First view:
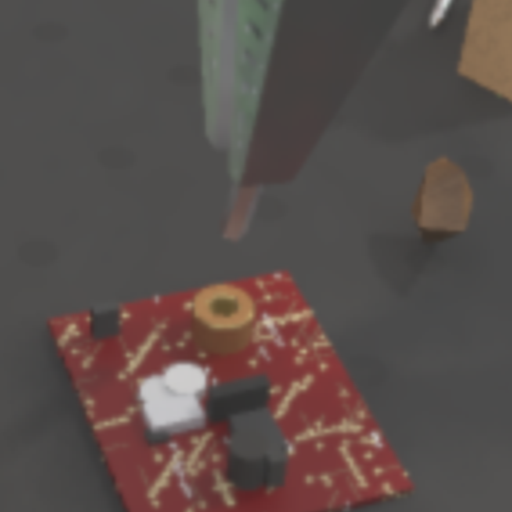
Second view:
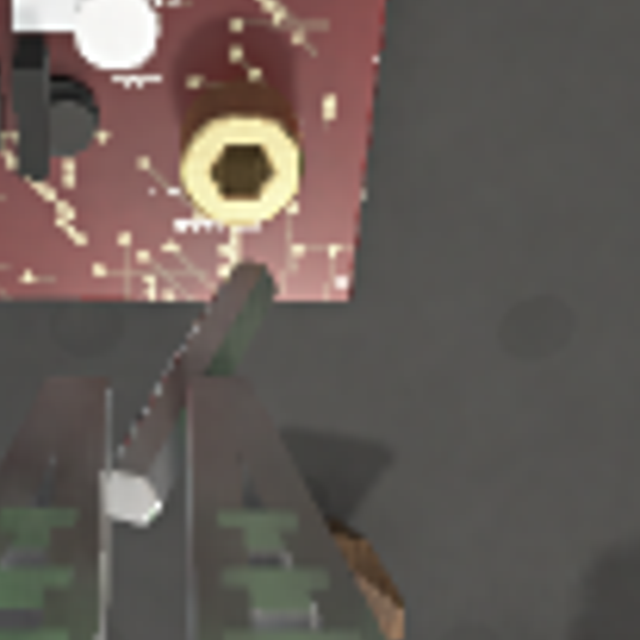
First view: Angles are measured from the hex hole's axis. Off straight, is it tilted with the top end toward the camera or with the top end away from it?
Top toward

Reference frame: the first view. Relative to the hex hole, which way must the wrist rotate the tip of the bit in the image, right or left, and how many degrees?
Right, 7 degrees
